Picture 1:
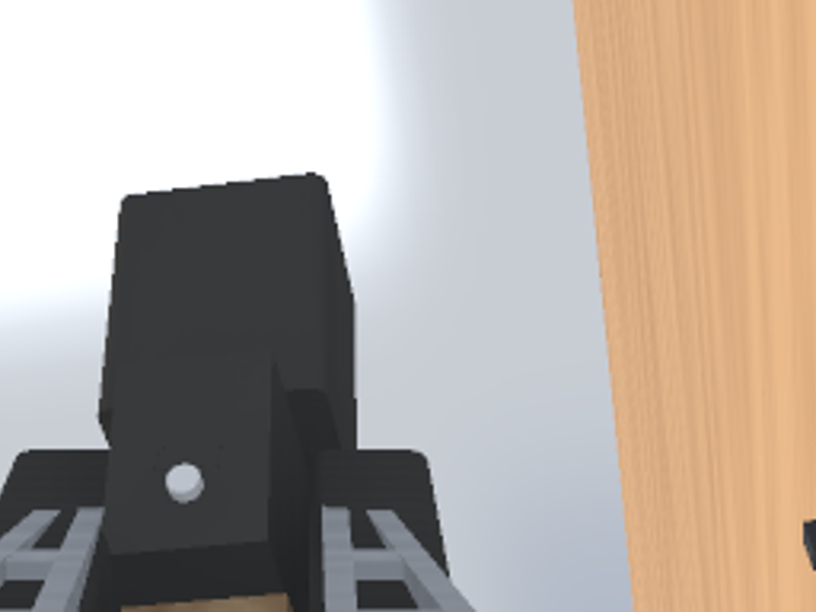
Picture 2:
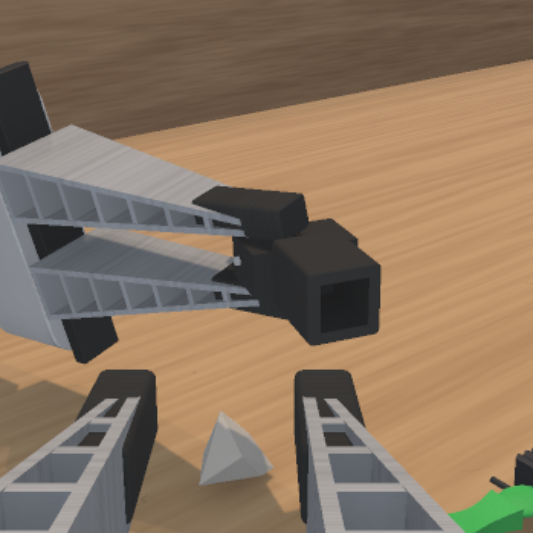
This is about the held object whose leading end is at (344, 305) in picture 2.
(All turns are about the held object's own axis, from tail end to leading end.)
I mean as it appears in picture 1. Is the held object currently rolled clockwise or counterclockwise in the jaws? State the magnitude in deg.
10° counterclockwise
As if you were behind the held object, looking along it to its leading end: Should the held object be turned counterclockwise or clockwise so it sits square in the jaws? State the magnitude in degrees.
10° clockwise
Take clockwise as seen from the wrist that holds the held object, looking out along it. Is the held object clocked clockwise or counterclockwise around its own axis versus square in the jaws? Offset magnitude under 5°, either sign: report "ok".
Counterclockwise
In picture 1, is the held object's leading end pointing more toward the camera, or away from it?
Away
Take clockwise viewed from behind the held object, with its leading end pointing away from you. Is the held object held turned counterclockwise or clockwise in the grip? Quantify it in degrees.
10° counterclockwise
